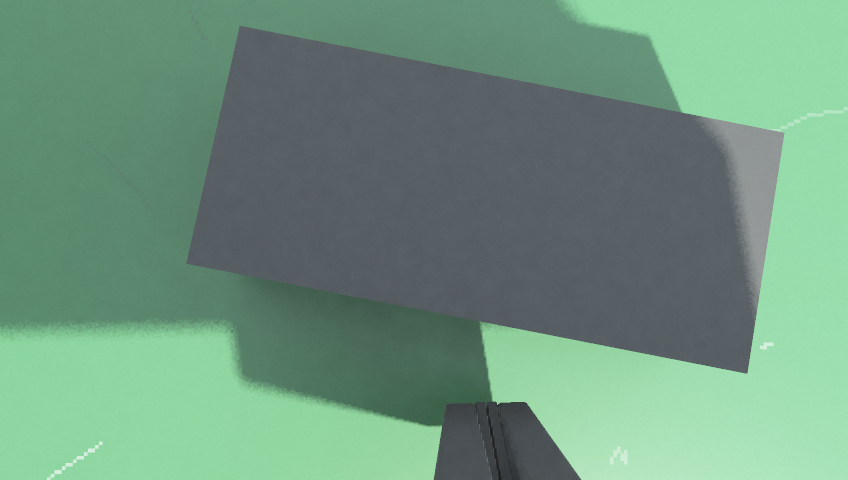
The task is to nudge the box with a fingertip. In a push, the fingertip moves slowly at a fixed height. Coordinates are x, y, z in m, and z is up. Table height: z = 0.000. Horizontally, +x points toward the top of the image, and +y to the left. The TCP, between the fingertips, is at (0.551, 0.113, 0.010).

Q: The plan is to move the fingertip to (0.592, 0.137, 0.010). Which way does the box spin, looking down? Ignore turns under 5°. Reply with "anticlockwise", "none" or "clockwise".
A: clockwise
